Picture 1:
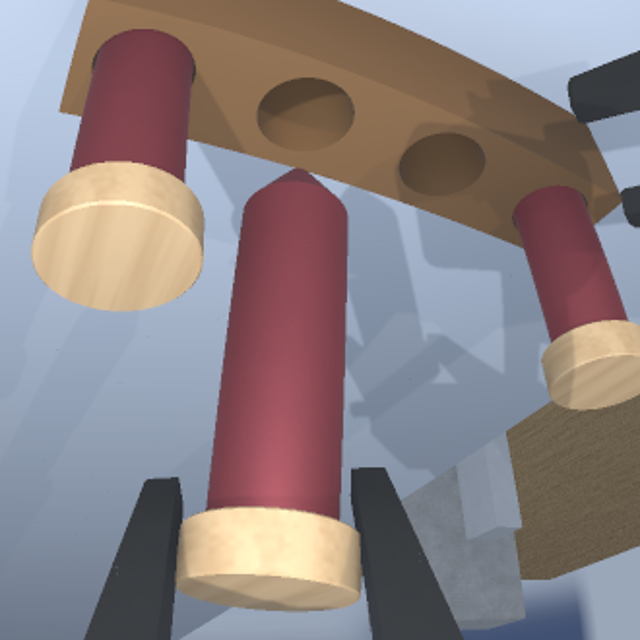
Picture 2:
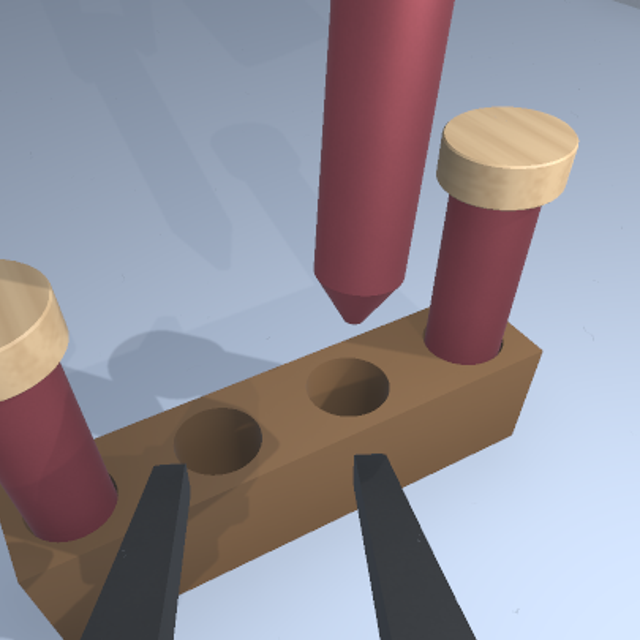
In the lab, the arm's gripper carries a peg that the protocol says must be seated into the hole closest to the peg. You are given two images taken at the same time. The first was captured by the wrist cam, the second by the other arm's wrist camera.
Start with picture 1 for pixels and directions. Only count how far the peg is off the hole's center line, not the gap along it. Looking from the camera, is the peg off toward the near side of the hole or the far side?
Far side
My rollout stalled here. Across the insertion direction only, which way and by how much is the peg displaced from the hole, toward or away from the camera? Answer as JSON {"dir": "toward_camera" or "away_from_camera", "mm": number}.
{"dir": "away_from_camera", "mm": 1.1}
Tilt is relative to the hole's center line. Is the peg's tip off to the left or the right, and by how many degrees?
The right, 7°
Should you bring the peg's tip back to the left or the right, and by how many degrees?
The left, 7°
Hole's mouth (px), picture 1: [305, 116]
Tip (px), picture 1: [298, 176]
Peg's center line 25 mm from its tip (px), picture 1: [293, 243]
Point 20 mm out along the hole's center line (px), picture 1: [310, 159]
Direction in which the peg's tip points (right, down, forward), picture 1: [0.06, -0.94, 0.34]
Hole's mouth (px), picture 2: [347, 386]
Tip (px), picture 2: [353, 318]
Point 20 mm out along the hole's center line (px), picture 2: [350, 340]
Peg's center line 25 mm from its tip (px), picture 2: [362, 243]
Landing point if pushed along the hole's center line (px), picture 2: [350, 378]
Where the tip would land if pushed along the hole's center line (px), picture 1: [293, 119]
